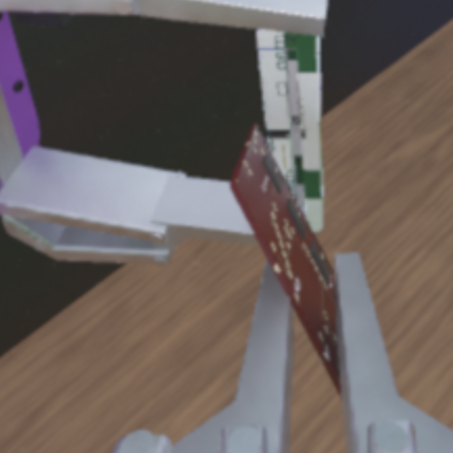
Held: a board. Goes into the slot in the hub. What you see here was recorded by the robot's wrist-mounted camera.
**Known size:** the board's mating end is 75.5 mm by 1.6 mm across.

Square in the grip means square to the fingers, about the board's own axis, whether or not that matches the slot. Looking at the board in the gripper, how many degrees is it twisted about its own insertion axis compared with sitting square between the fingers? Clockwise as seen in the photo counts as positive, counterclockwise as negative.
-26.5°
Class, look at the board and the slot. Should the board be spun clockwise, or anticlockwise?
clockwise
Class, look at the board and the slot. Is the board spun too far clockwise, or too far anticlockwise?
anticlockwise
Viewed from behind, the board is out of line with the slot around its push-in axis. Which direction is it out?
Counterclockwise
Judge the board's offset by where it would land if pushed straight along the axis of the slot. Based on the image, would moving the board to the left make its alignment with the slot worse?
No
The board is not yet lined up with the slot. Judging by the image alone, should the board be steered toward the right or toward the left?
Toward the left
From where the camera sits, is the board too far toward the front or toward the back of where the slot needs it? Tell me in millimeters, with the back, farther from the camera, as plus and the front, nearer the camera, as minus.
+17 mm
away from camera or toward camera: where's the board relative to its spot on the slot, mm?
away from camera, 17 mm
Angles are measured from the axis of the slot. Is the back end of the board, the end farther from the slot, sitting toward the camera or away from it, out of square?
Toward the camera
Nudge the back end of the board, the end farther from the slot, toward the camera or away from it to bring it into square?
Away from it
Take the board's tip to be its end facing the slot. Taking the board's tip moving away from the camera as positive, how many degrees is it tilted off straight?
29.4°
